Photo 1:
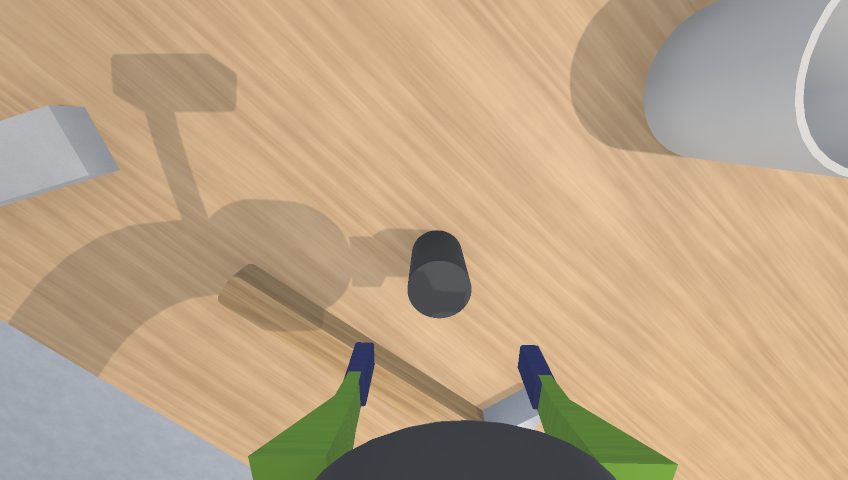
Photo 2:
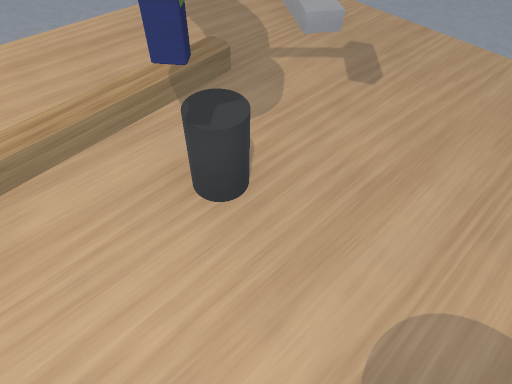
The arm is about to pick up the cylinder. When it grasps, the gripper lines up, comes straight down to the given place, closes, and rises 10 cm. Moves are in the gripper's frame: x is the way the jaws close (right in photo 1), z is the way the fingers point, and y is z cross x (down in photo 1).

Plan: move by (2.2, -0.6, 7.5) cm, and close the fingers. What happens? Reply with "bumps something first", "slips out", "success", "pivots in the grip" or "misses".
bumps something first
